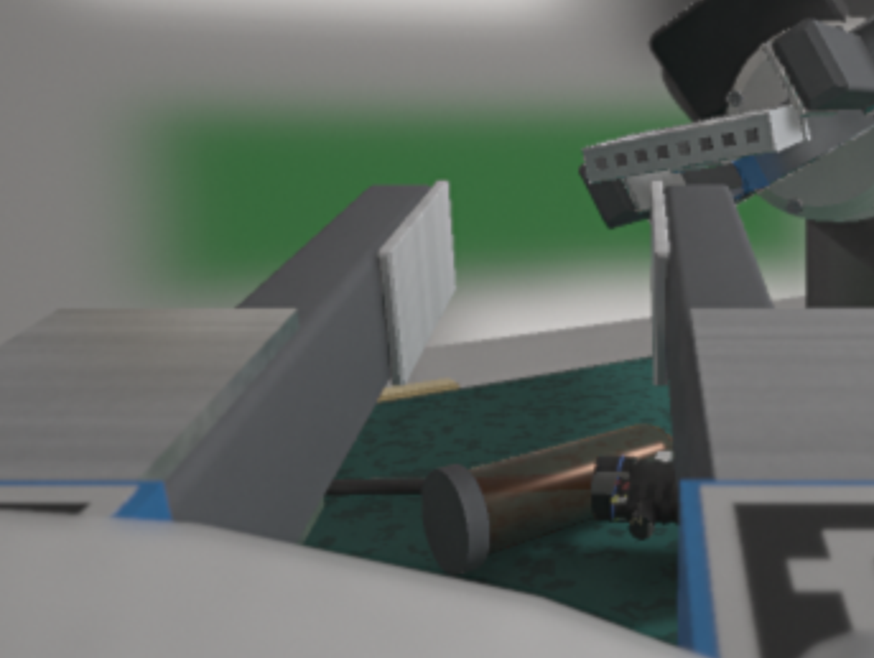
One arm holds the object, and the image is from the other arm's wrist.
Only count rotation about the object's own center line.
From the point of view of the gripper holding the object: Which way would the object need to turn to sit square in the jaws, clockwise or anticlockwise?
Clockwise
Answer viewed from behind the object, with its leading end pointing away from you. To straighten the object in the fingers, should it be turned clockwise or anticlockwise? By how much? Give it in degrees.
Clockwise, 20°
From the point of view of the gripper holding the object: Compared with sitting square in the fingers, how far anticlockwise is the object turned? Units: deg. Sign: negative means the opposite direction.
20
